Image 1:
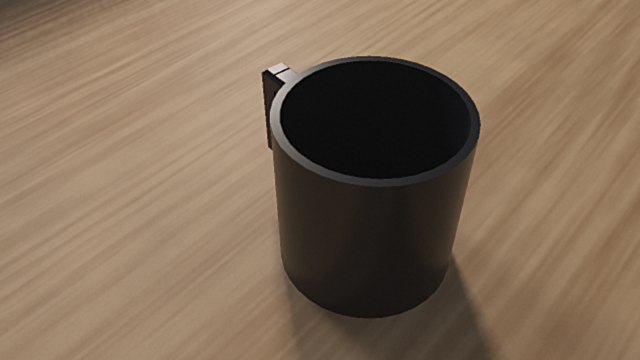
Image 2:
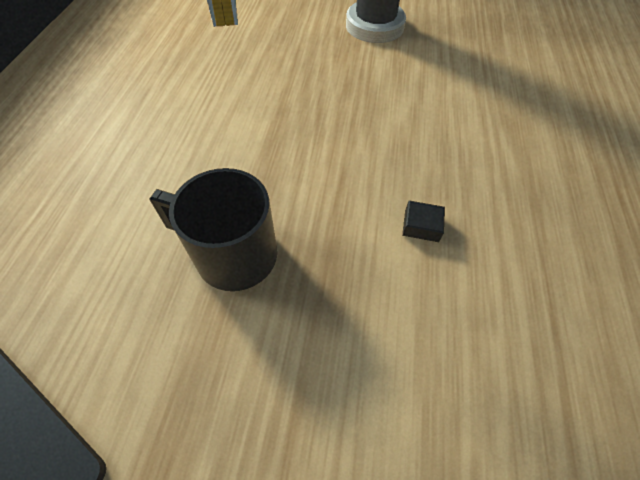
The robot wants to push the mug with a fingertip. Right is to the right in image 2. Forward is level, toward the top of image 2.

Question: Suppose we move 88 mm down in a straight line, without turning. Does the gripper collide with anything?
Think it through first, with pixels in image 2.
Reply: Path of the gripper's tip: (226, 25) to (245, 125)
Height above the table: 175 mm to 86 mm
Nothing is in the way.
Answer: No
